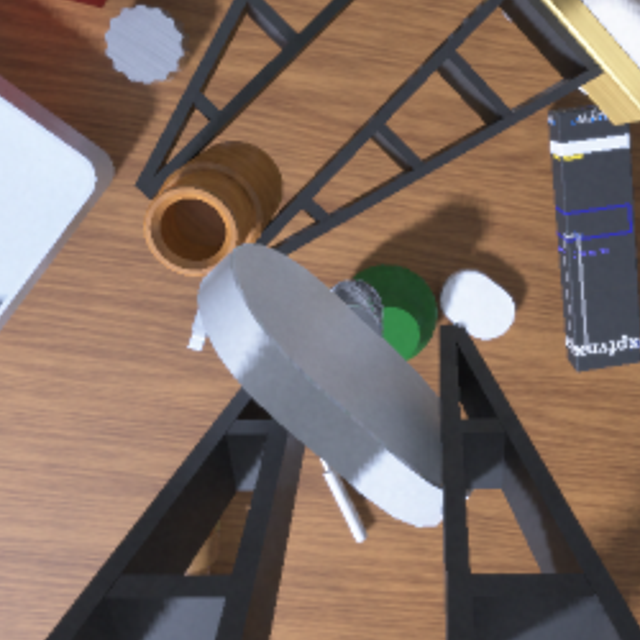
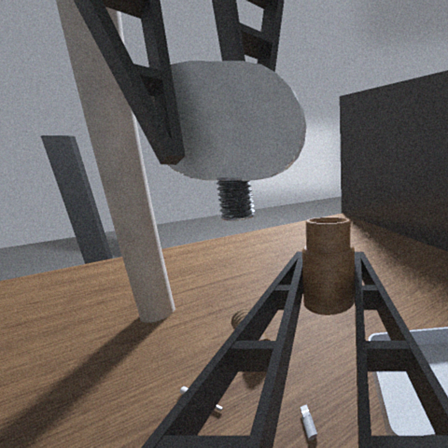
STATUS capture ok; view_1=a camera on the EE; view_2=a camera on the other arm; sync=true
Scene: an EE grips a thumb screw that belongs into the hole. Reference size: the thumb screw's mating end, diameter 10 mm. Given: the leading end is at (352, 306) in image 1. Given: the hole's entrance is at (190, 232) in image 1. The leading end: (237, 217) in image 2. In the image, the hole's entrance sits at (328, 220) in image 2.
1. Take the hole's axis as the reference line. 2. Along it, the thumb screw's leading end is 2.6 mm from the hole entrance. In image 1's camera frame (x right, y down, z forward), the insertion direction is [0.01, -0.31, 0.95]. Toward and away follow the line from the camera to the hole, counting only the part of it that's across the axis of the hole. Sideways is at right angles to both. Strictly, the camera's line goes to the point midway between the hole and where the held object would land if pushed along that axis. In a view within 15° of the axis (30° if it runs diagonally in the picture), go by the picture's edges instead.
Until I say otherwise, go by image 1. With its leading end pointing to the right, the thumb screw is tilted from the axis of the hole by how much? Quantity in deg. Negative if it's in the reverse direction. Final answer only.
-1
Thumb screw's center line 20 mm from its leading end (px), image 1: (347, 356)
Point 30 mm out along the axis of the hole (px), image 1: (115, 307)
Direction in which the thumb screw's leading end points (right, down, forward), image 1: [-0.06, -0.24, 0.97]
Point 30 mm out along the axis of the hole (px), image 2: (326, 130)
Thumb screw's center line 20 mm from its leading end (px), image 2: (230, 149)
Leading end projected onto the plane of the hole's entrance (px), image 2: (238, 225)
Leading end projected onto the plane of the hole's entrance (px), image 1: (354, 300)
